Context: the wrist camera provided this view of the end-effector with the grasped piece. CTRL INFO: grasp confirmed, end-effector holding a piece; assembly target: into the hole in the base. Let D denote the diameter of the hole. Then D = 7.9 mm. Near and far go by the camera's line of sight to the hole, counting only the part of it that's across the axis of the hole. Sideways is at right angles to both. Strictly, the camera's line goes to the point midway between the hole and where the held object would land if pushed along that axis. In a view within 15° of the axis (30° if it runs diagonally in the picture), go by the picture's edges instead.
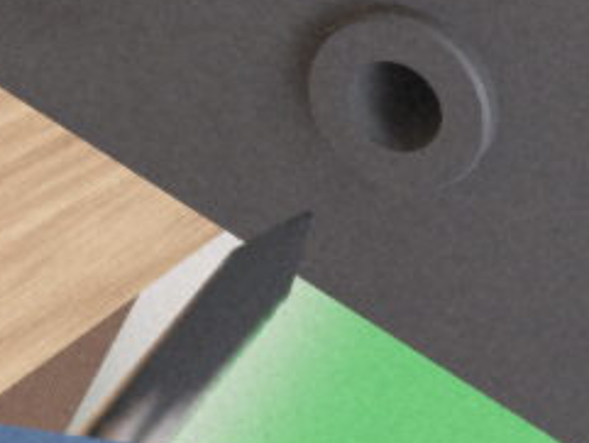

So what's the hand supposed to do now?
It's lined up and straight, so slide it straight in.

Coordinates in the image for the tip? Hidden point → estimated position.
(308, 215)

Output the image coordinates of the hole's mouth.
(394, 107)

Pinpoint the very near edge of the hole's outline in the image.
(421, 75)

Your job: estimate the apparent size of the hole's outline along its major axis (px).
102 px

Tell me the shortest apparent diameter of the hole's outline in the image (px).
81 px

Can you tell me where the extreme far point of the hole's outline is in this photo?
(368, 138)

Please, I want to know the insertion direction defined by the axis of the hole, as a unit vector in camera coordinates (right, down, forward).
[0.53, -0.66, 0.53]

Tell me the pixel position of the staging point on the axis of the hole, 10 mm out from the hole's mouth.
(335, 177)

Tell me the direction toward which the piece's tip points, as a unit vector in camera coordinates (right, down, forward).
[0.53, -0.66, 0.53]

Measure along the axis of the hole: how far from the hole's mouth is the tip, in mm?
13.9 mm

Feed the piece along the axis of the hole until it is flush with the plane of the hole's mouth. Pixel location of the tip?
(390, 115)

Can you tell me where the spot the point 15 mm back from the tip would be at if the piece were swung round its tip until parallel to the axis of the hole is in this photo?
(210, 333)
